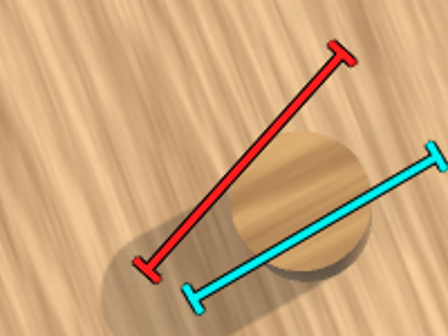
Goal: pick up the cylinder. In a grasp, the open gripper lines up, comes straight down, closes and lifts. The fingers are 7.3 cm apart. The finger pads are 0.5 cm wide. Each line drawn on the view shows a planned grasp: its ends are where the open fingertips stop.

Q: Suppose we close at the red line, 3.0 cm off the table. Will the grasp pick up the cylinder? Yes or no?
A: No
